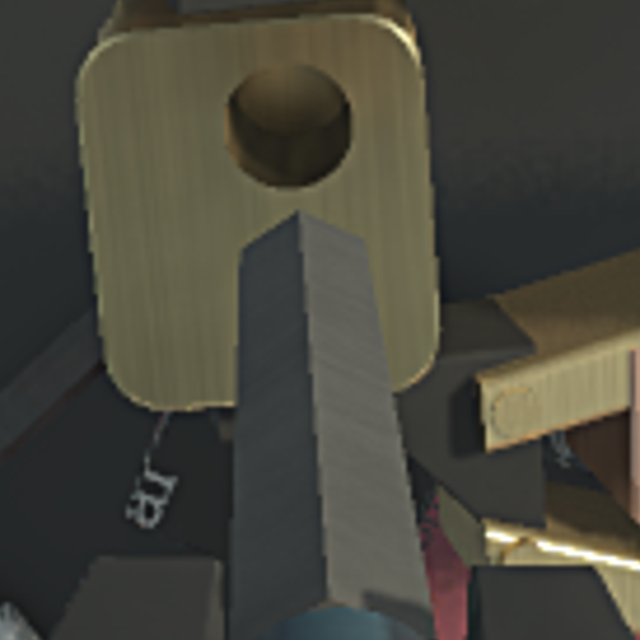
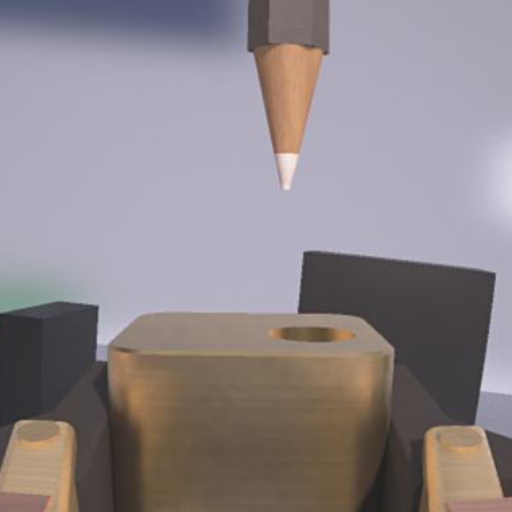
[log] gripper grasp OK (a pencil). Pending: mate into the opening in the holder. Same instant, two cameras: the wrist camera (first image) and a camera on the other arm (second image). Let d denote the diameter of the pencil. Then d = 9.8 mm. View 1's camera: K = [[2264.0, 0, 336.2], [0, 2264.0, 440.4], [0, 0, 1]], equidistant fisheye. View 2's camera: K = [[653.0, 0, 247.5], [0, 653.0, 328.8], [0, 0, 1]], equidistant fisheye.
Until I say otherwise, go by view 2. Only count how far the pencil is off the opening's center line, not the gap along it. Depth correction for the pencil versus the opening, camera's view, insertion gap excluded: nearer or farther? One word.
farther
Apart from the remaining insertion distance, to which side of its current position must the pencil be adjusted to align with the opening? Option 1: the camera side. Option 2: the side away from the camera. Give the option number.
2
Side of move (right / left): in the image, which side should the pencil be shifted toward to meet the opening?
Right
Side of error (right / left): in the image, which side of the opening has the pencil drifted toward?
Left
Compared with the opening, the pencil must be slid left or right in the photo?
Right
